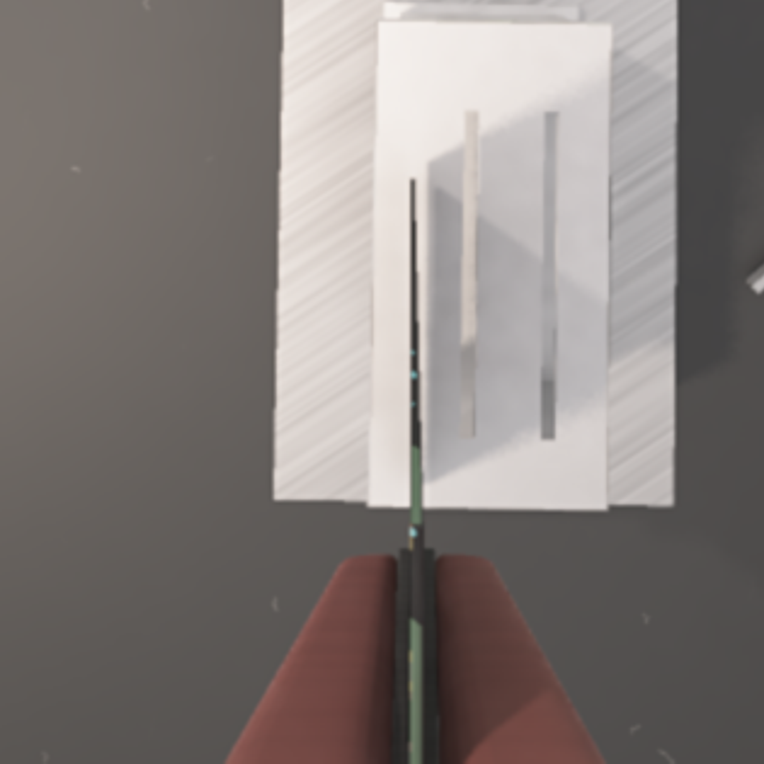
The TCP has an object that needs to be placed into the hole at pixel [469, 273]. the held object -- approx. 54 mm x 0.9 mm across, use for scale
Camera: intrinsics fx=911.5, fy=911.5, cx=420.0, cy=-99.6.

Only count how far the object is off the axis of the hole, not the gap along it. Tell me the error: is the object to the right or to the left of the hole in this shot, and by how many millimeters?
To the left, 10.3 millimeters

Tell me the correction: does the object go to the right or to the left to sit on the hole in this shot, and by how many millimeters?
To the right, 10.3 millimeters

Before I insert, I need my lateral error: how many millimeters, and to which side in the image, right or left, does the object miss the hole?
10.3 mm, left

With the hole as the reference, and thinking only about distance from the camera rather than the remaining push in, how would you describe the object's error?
Further from the camera than the target

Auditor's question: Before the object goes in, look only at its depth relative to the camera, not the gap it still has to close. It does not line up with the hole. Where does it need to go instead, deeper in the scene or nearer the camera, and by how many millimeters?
Nearer the camera, 8.9 mm

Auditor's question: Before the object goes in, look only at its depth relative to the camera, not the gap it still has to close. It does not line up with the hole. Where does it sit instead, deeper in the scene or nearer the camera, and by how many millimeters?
Deeper in the scene, 8.9 mm
